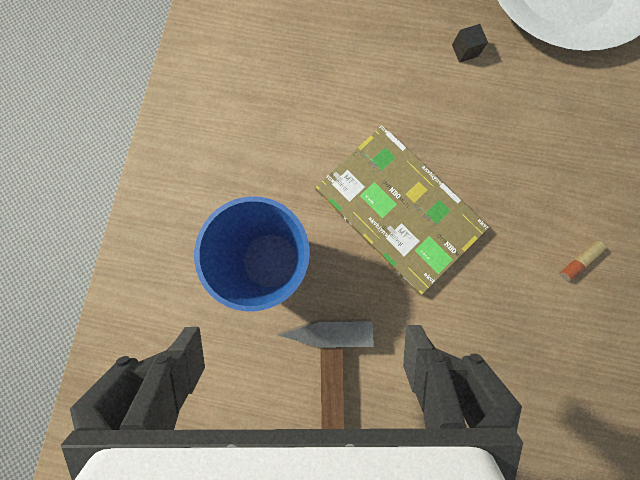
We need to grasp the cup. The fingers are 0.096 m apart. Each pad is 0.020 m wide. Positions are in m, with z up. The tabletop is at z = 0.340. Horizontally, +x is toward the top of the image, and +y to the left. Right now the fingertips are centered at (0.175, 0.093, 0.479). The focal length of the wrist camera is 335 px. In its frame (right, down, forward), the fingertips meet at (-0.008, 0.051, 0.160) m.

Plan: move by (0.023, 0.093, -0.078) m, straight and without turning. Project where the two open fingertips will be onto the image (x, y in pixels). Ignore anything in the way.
(114, 293) and (246, 292)

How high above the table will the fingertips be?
0.061 m

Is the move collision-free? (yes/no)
no
